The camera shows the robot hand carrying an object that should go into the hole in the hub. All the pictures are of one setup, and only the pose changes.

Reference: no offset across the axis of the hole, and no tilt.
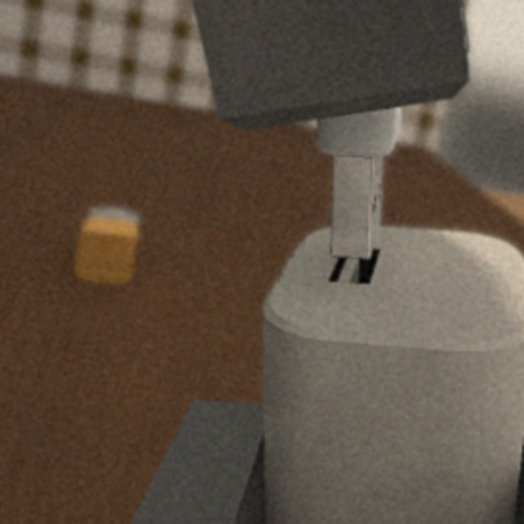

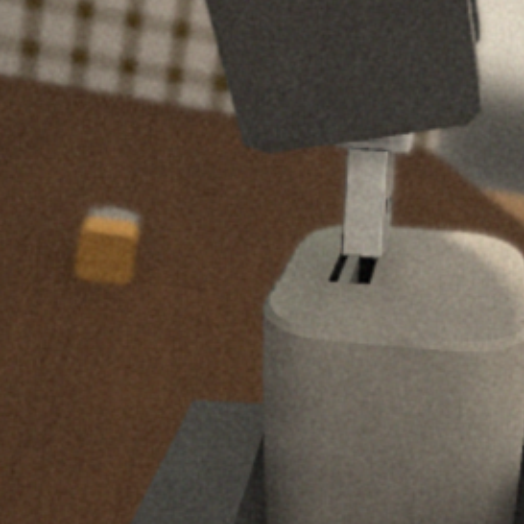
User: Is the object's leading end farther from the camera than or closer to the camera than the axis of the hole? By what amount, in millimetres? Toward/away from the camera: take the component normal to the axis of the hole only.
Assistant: Closer, 1.6 mm
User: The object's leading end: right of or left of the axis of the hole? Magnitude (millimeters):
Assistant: Right, 1.2 mm
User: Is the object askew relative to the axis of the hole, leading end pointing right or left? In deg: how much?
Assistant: Left, 2°
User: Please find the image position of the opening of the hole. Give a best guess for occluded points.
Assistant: [355, 264]

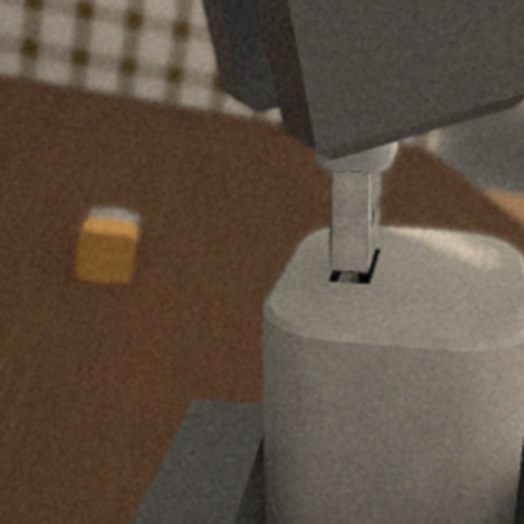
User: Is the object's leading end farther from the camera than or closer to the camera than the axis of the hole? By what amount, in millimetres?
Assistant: 0.0 mm
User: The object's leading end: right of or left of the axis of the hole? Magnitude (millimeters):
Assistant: Left, 0.1 mm
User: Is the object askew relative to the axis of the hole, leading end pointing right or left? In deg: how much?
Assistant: 0°
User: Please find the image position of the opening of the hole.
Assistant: [355, 264]

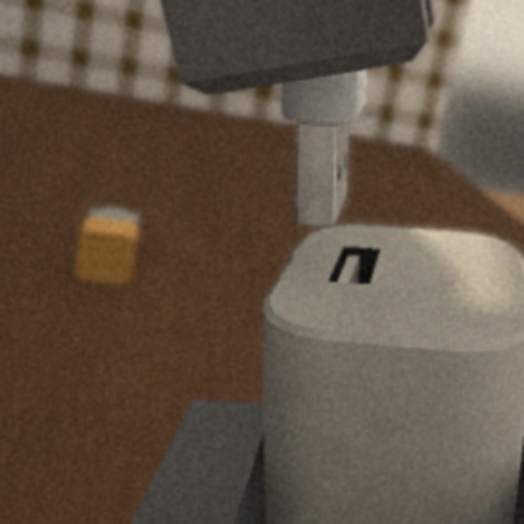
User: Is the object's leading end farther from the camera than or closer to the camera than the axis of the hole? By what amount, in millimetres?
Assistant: Farther, 3.3 mm
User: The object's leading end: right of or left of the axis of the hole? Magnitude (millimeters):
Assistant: Left, 4.2 mm
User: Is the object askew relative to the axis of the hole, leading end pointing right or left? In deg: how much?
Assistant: 0°
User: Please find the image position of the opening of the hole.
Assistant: [355, 264]

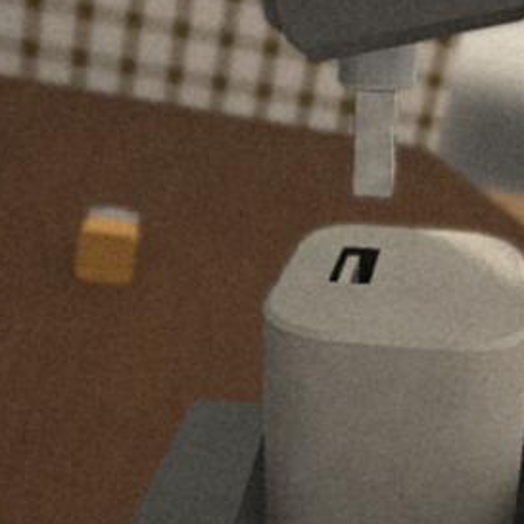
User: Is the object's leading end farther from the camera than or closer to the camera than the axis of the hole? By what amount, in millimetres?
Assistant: Farther, 1.1 mm
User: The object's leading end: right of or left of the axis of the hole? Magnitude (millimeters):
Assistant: Right, 1.8 mm
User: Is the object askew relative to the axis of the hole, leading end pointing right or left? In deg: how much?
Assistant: 0°
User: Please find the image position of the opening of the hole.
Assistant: [355, 264]

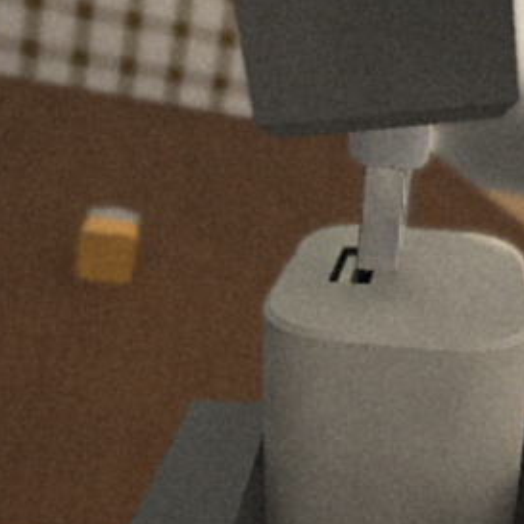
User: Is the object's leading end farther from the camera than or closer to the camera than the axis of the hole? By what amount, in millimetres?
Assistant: Closer, 3.2 mm
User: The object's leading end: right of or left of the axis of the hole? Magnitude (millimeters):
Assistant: Right, 3.0 mm
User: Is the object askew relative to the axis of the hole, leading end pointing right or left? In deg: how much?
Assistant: Left, 3°
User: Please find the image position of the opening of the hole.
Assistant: [355, 264]

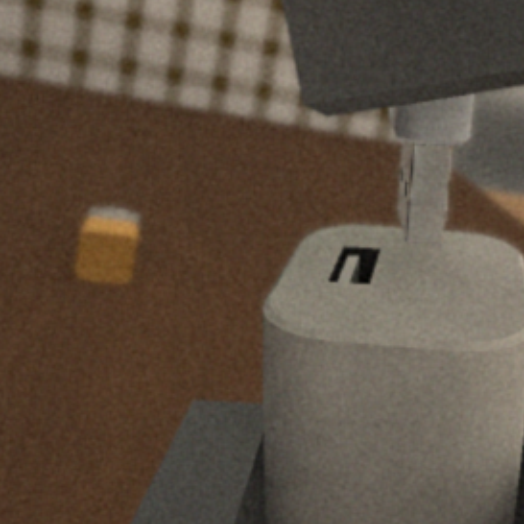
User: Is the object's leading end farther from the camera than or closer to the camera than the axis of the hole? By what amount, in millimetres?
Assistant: Farther, 2.3 mm
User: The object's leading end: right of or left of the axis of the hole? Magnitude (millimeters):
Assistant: Right, 7.5 mm
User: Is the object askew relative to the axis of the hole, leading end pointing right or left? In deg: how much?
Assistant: Left, 1°
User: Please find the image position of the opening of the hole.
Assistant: [355, 264]

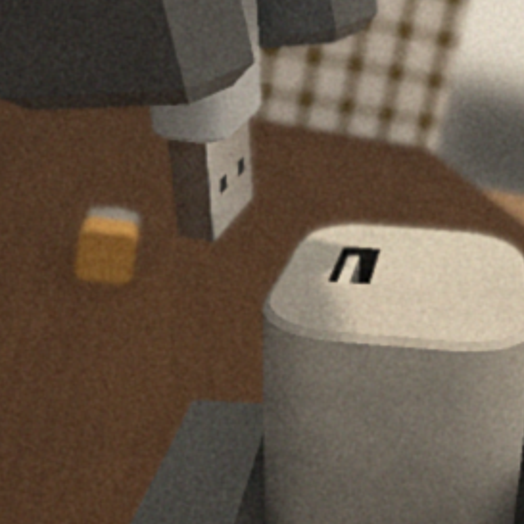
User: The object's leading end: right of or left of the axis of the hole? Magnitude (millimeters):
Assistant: Left, 16.4 mm
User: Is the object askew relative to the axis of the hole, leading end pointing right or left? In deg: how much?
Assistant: Right, 2°
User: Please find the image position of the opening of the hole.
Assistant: [355, 264]
